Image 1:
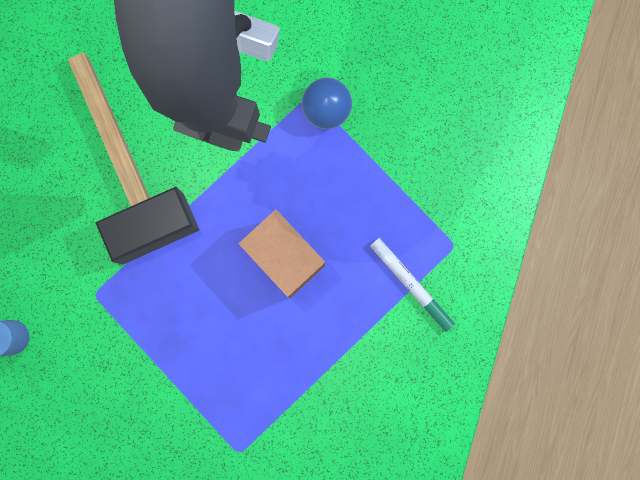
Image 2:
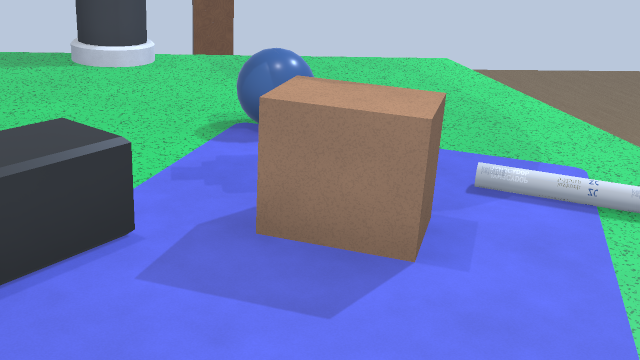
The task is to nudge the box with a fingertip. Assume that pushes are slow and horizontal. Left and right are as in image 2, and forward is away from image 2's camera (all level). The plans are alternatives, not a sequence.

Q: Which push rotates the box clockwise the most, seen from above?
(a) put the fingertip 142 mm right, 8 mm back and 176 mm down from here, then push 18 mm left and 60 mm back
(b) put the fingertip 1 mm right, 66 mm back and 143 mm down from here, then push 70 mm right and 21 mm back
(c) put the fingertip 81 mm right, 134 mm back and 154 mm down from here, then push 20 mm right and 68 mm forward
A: (a)
